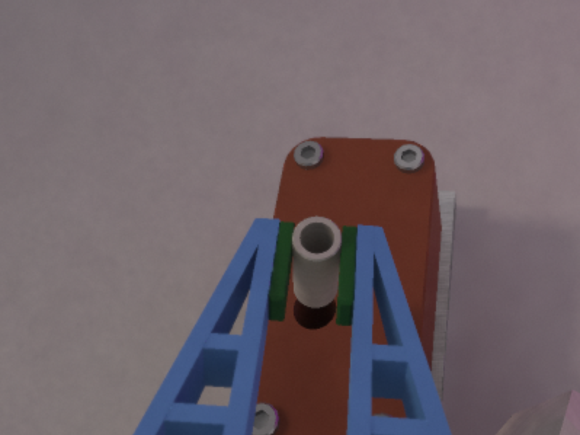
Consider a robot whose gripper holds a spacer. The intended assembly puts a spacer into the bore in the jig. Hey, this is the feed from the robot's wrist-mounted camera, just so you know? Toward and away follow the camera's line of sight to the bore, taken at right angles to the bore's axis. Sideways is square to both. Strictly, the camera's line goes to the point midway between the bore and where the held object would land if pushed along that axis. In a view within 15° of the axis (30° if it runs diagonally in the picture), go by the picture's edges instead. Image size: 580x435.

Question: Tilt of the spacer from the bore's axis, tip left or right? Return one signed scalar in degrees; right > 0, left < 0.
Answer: -9
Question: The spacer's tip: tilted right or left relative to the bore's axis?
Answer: Left
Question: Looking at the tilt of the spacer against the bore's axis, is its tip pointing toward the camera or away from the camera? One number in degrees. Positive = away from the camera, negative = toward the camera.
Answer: +5
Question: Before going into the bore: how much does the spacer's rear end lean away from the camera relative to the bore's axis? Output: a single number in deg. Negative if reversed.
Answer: -5
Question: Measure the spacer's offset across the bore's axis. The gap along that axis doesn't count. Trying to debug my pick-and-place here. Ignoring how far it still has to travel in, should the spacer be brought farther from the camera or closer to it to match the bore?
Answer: Farther
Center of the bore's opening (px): [314, 308]
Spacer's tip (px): [315, 286]
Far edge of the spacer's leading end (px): [307, 267]
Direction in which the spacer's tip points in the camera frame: [-0.05, 0.58, 0.81]
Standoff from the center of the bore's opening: 14.5 mm
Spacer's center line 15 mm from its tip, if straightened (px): [300, 248]
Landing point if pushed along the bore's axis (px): [328, 318]
